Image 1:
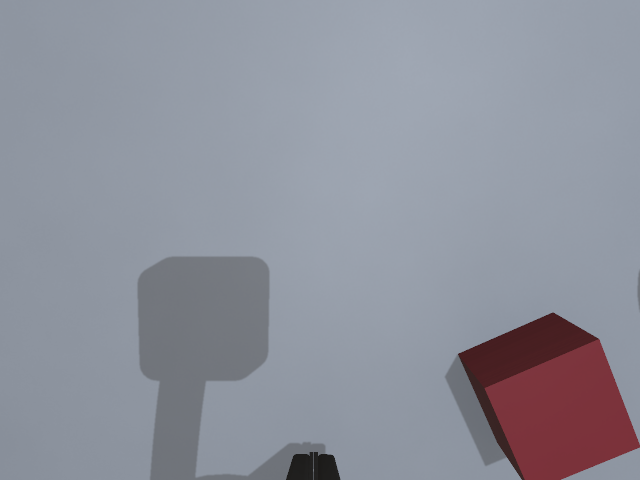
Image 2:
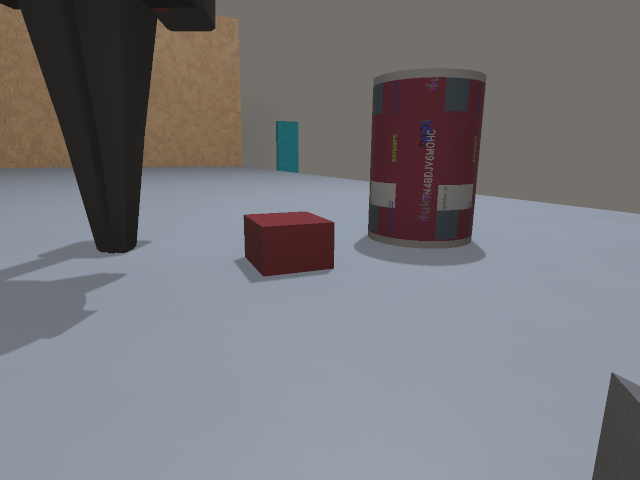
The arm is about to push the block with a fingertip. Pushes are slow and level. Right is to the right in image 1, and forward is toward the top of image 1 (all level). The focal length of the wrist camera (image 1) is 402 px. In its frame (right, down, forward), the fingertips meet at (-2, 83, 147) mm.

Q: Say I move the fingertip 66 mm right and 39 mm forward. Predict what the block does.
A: It slides, and turns clockwise by about 35° (seen from above).
